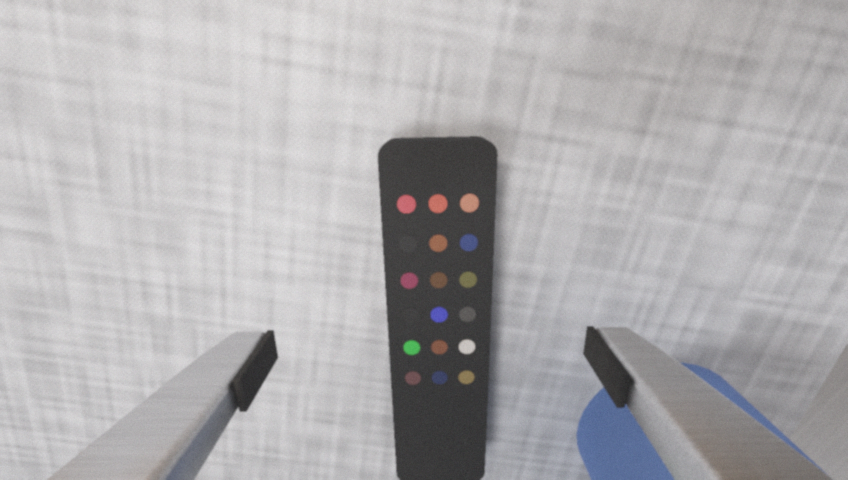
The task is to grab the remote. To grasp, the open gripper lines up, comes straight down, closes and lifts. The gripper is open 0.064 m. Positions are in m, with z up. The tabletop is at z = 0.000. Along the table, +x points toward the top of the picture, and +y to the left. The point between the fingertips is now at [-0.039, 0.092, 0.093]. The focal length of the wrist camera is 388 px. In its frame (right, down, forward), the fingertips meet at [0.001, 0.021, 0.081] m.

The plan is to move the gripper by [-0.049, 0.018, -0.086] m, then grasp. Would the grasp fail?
Yes

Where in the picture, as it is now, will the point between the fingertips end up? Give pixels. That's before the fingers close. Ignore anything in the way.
[389, 324]

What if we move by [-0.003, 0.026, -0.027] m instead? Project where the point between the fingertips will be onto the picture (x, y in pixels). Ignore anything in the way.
[336, 292]

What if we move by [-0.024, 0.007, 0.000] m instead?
[400, 432]

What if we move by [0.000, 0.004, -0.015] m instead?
[413, 306]

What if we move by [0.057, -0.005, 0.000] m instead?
[463, 36]
